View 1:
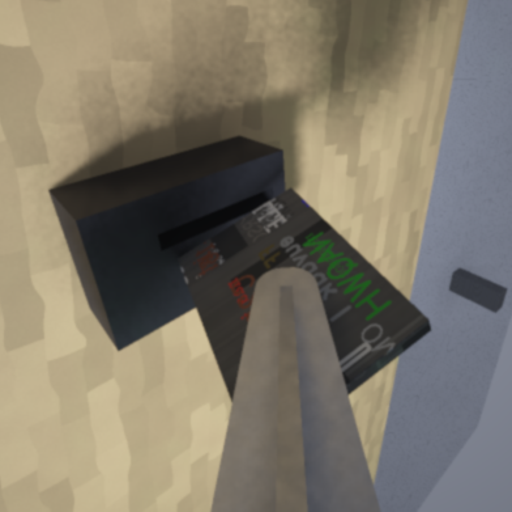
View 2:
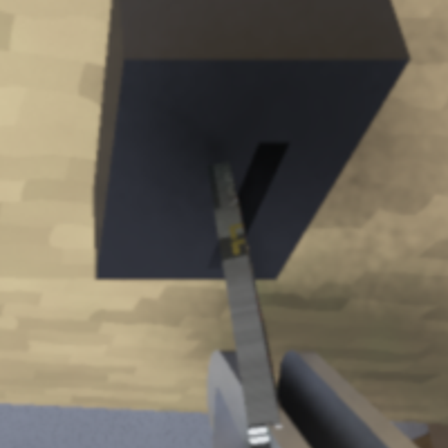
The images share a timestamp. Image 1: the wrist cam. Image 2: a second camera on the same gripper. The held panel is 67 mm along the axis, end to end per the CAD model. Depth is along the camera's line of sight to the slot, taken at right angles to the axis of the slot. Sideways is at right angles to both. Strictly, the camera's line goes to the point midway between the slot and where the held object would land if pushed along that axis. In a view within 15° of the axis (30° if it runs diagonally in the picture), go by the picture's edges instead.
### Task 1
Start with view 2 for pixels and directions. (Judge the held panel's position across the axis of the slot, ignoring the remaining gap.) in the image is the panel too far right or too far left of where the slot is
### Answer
too far left

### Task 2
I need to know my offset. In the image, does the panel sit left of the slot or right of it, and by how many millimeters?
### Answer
Left of it, 2.2 mm

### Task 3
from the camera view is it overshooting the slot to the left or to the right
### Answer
to the left

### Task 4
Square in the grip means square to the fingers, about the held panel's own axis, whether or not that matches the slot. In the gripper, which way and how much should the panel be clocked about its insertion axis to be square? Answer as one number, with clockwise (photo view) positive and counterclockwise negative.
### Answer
21°

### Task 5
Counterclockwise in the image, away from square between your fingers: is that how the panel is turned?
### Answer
Yes

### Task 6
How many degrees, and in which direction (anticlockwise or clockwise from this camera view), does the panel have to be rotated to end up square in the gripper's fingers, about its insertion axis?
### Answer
21°, clockwise

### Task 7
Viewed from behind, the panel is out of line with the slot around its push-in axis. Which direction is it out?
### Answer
Counterclockwise

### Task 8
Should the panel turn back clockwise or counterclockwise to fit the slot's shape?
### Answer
clockwise

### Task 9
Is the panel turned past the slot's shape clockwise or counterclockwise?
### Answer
counterclockwise

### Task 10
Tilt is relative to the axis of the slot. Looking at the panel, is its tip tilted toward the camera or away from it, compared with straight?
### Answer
away

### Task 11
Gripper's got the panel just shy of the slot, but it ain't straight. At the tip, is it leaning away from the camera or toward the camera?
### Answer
Away

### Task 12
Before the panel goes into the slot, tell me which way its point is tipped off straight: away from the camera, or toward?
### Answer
Away

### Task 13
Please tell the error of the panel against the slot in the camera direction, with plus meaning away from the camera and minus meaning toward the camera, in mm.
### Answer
+0.9 mm
